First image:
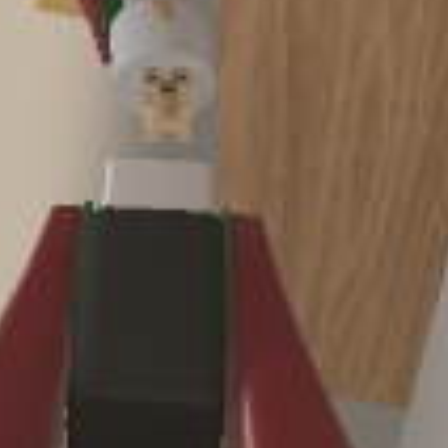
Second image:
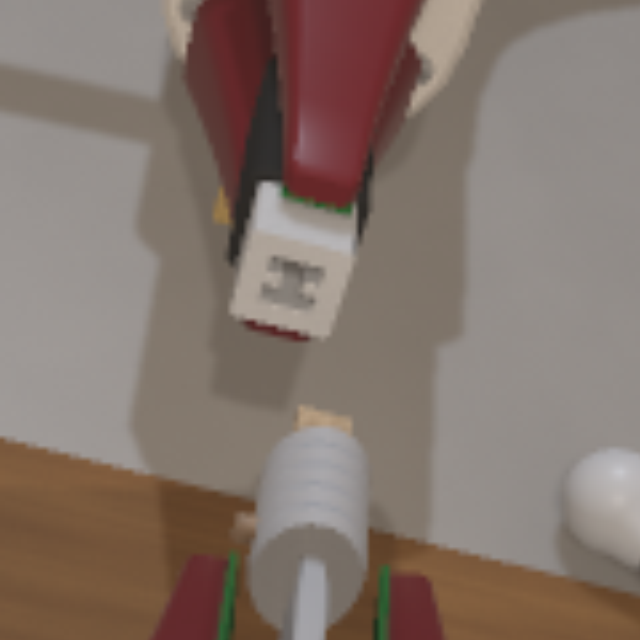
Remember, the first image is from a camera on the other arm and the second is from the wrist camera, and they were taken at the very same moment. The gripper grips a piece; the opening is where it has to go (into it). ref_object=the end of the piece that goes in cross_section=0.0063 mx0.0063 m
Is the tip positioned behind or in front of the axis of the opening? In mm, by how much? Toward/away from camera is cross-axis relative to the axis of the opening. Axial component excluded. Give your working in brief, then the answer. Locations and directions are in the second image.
The second image: tip at x=318, y=434, opening at x=291, y=285
The first image: tip at x=169, y=124, opening at x=157, y=201
Let g be the gap along the axis, d the offset away from the second image's camera, and s the offset to the right in the second image
s ≈ 5.0 mm
In the second image it looks 16.0 mm out along the axis: 0.56 g + 0.83 d - 0.02 s = 16.0
In the first image it looks 11.2 mm out along the axis: 0.6 g - 0.14 d - 0.79 s = 11.2
Solving: g = 25.7 mm, d = 2.0 mm
Answer: 2.0 mm behind
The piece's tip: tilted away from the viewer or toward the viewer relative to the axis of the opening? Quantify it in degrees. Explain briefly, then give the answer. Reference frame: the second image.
If it were straight, the piece would be seen about 39° from end-on
It's seen about 33° from end-on
Its back end leans 39 - 33 = 6° toward the viewer, so its tip points away from the viewer
Answer: 6° away
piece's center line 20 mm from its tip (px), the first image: x=160, y=51
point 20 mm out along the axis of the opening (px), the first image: x=162, y=115
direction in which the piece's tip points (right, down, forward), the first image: [0.04, 0.62, -0.78]
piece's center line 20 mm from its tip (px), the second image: x=309, y=538
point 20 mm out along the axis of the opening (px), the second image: x=279, y=383
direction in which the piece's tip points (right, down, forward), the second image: [0.05, -0.61, 0.79]
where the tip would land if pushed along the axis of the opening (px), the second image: x=330, y=303
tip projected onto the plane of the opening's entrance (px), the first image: x=164, y=234
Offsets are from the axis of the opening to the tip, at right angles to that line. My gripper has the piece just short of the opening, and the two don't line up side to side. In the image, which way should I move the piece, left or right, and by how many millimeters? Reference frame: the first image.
Left, 1.1 mm
